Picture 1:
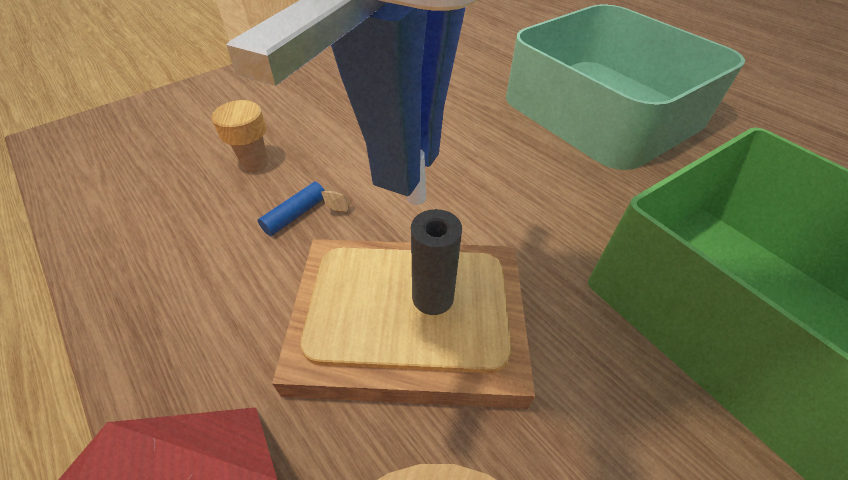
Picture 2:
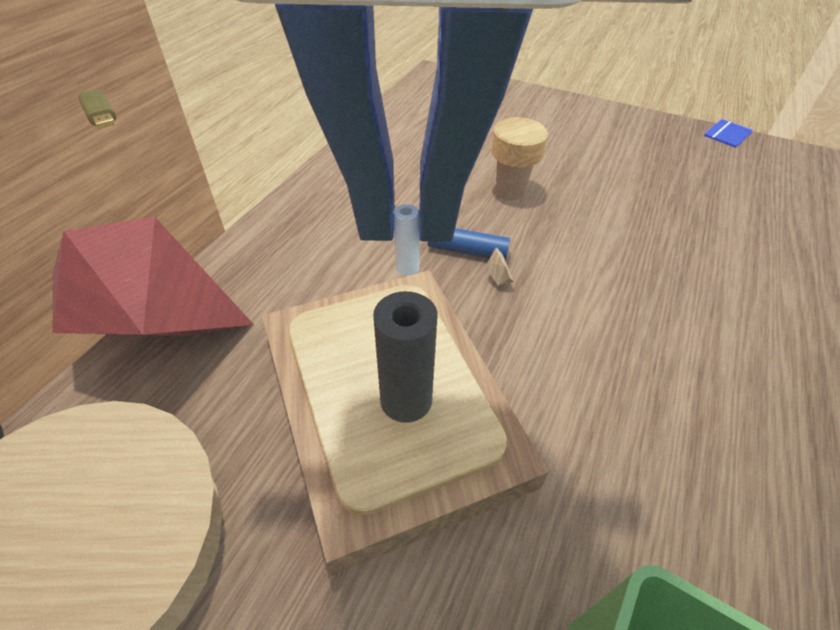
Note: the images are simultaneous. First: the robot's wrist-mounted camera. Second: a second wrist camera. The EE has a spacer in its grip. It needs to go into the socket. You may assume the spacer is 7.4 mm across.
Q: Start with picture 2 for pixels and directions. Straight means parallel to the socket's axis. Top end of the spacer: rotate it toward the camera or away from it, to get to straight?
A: Toward

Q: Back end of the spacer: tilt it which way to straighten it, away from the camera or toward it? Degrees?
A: Toward the camera, 2.0°

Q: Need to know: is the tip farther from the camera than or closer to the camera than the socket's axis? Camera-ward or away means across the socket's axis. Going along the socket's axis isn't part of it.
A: Farther
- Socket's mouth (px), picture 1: (436, 227)
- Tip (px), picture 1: (416, 198)
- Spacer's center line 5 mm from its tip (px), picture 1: (415, 188)
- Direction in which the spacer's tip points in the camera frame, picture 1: [0.04, 0.65, 0.76]
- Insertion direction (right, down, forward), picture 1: [0.00, 0.65, 0.76]
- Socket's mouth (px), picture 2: (405, 314)
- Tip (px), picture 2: (407, 267)
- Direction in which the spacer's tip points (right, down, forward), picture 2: [0.00, 0.68, 0.73]
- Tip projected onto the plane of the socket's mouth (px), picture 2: (407, 293)
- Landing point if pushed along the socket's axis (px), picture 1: (416, 219)
